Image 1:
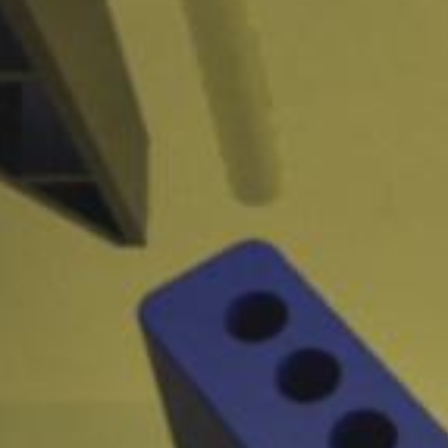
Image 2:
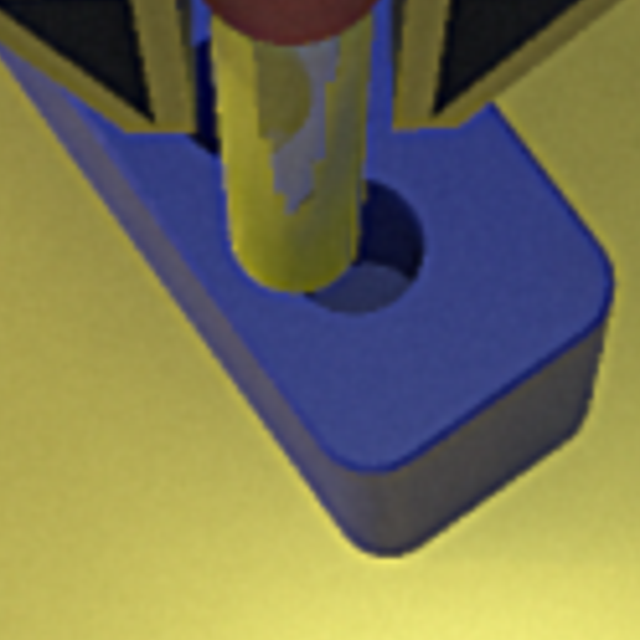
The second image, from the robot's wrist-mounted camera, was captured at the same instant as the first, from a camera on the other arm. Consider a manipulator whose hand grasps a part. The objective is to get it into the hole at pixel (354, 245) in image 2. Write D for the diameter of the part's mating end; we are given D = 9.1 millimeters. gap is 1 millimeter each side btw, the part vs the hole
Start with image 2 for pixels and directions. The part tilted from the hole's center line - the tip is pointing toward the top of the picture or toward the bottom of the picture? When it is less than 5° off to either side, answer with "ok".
ok
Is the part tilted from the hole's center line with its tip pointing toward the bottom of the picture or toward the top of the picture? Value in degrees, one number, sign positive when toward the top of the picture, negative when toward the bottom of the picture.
-1
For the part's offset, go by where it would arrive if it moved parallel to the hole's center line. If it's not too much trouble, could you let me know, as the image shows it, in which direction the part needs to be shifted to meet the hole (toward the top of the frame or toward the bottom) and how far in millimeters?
Toward the top of the frame, 5.3 mm
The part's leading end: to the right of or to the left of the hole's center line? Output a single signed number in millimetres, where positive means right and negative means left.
-3.1
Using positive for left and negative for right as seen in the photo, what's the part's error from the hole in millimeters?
+3.1 mm
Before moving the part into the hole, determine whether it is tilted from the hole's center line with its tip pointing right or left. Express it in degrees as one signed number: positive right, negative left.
-3
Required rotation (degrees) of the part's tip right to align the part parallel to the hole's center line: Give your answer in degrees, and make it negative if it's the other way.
3
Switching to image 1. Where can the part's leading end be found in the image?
(259, 187)
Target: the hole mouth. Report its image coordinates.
(256, 316)
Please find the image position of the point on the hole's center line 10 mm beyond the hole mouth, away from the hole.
(249, 279)
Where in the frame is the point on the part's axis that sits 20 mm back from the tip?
(238, 98)
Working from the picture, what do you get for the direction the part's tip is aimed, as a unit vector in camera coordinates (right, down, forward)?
[0.04, 0.65, 0.76]
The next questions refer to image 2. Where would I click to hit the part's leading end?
(295, 233)
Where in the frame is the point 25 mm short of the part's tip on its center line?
(293, 137)
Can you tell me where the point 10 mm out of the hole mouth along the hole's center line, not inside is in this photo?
(350, 216)
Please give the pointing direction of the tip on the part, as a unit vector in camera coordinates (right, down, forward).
[-0.10, 0.30, 0.95]
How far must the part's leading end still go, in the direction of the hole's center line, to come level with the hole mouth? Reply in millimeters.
26.8 mm
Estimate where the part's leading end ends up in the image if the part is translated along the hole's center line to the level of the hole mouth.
(312, 310)
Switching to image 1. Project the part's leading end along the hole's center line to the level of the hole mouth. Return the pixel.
(276, 291)
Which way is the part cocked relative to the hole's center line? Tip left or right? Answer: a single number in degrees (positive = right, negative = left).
3
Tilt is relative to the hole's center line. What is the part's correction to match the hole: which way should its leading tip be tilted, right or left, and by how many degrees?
Left, 3 degrees
